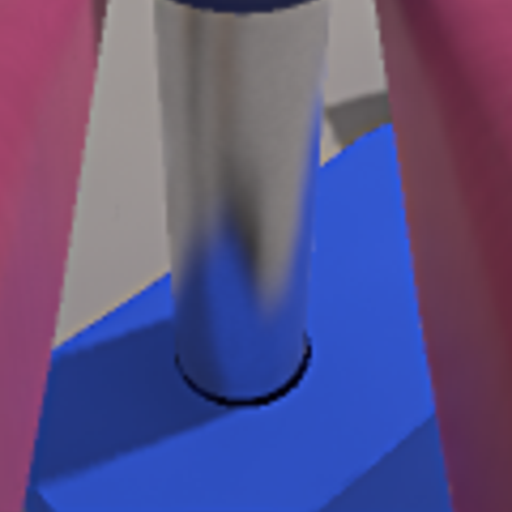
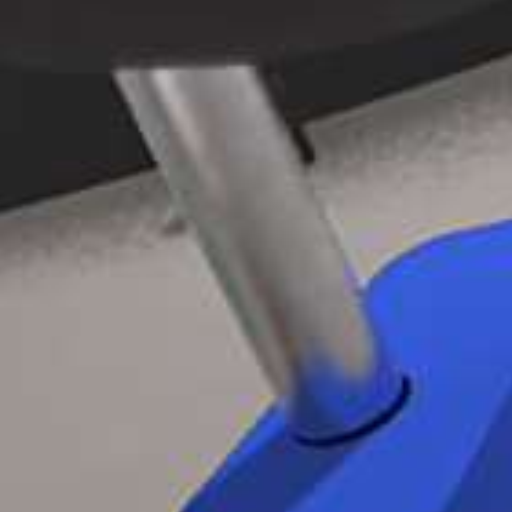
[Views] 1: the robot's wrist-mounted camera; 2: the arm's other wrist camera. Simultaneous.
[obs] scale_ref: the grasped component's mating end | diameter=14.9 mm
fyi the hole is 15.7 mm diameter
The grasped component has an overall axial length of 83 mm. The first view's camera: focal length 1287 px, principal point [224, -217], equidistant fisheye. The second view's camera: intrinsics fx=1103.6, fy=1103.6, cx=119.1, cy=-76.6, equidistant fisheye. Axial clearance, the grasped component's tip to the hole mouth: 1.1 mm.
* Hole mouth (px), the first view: [242, 350]
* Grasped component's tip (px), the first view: [239, 343]
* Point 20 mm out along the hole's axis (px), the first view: [243, 254]
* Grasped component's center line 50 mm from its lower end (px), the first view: [241, 48]
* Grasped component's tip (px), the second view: [345, 401]
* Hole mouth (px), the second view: [351, 408]
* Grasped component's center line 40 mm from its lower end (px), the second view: [208, 117]
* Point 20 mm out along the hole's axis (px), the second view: [287, 274]
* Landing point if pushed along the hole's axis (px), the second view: [348, 409]
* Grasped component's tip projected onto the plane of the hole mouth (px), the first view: [239, 348]
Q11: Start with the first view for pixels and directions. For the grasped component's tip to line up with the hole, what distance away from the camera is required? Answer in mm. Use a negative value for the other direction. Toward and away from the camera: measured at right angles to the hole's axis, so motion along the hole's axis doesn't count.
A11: -0.2
